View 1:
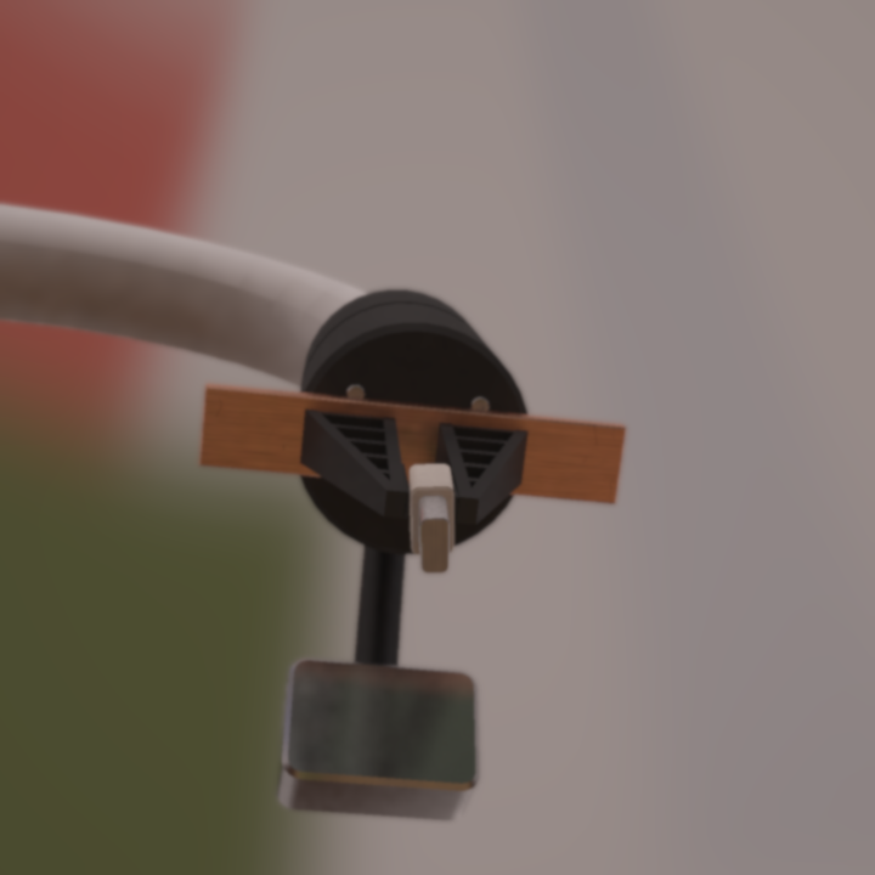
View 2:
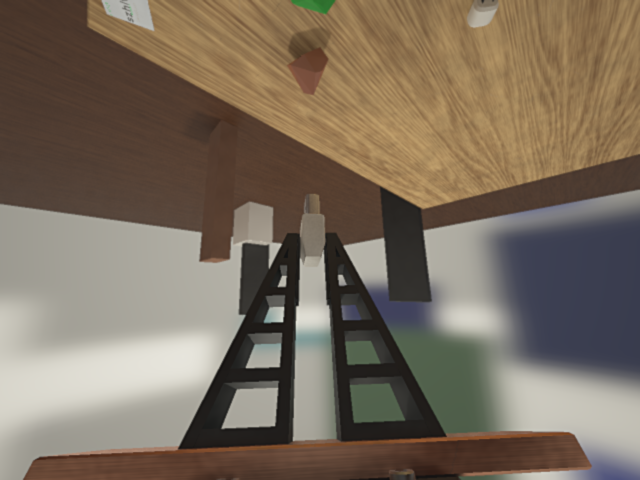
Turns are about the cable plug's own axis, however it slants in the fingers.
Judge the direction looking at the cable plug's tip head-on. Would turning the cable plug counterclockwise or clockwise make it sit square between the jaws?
Clockwise
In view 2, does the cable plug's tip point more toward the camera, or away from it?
Away
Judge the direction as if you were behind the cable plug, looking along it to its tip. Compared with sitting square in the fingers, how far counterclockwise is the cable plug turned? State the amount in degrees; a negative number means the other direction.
-7
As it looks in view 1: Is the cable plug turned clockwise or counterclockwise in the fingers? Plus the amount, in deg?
7 degrees counterclockwise
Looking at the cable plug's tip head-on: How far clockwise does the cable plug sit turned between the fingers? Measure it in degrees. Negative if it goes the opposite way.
-7
